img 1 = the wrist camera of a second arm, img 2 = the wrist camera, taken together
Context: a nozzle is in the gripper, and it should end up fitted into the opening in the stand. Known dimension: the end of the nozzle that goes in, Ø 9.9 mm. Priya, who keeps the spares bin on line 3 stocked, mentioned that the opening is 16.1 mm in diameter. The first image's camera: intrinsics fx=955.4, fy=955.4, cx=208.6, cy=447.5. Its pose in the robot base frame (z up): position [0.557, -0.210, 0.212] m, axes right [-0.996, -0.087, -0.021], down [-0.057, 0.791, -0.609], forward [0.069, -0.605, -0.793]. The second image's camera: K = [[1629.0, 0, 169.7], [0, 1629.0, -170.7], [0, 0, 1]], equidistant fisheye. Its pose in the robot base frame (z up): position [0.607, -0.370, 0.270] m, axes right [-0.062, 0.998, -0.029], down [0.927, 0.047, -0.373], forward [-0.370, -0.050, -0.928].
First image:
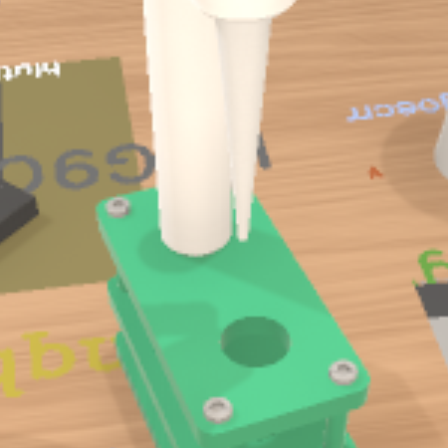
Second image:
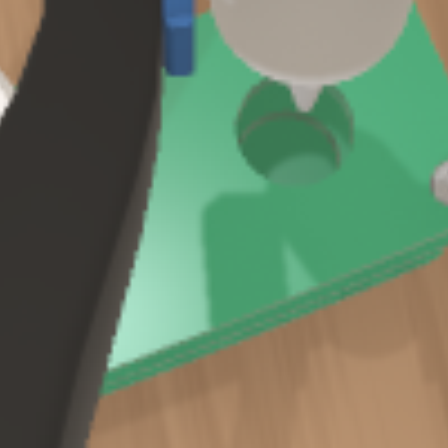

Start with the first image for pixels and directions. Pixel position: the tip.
(243, 237)
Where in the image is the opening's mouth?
(255, 341)
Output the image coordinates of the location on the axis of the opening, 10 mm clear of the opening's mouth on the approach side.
(256, 309)
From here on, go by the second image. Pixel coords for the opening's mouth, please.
(295, 127)
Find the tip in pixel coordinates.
(304, 103)
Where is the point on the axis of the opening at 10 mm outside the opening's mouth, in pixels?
(298, 112)
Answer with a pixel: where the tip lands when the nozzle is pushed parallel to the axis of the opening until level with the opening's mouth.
(293, 150)
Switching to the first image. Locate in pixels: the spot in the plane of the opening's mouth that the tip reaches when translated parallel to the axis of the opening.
(242, 340)
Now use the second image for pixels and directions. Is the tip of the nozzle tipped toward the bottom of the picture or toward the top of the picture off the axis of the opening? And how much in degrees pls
0.4 degrees up
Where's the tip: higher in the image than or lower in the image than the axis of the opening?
lower
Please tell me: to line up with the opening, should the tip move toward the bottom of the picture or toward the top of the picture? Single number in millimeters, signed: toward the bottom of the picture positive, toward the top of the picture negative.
-3
